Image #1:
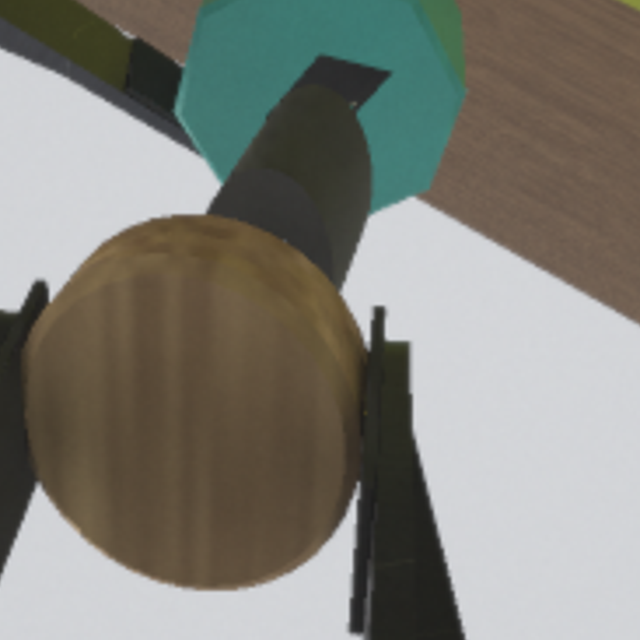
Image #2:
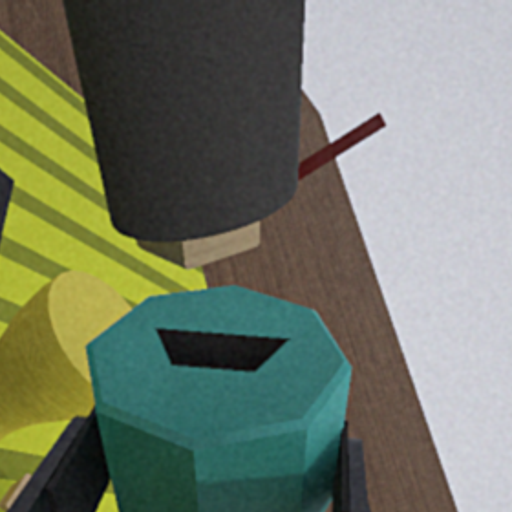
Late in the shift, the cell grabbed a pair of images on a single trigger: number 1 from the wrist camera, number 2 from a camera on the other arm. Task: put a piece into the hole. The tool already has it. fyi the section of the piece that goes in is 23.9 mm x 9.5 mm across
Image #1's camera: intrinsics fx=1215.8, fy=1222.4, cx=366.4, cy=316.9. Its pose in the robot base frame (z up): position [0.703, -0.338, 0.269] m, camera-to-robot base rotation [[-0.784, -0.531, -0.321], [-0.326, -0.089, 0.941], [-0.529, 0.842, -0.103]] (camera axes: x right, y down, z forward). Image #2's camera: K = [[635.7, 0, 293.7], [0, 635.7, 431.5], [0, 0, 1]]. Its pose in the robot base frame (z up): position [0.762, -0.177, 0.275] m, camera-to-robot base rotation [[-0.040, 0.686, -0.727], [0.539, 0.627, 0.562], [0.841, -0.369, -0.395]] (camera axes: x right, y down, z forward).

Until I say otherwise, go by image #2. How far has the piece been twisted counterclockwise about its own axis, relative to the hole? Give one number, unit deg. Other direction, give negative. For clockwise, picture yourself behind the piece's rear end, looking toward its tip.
36
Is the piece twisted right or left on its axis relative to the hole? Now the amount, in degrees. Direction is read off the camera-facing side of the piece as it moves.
36° right
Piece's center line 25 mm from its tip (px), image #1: [290, 227]
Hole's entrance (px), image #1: [318, 106]
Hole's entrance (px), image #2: [218, 350]
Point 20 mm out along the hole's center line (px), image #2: [214, 258]
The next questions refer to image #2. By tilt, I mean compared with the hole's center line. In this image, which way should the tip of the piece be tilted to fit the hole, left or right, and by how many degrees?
Left, 2 degrees
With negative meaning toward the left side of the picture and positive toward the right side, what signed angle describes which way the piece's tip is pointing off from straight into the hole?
+2°
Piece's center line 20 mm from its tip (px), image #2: [202, 133]
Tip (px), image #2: [211, 244]
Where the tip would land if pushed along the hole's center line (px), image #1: [330, 110]
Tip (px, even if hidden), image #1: [322, 165]
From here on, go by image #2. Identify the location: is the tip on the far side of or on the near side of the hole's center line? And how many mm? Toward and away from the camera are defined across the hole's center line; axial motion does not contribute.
2.3 mm to the far side
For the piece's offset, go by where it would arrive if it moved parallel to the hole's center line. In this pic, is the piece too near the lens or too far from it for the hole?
Too far
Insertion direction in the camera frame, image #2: [-0.05, 0.73, 0.69]
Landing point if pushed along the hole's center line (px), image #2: [215, 343]
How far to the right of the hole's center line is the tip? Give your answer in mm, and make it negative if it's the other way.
-0.5
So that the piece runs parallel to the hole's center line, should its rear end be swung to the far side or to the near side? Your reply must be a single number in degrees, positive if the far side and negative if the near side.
8
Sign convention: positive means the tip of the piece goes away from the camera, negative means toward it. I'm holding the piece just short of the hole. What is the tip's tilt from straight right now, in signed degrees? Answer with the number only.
8
